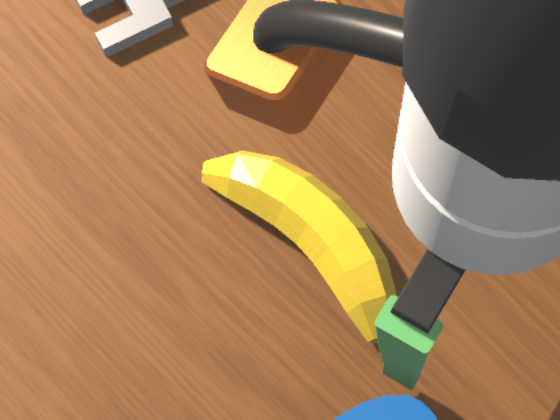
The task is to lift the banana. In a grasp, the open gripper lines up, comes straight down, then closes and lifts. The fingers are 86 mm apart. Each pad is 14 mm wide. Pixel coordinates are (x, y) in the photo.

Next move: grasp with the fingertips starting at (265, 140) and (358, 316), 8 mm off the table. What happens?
A finger hits the banana on the way in.
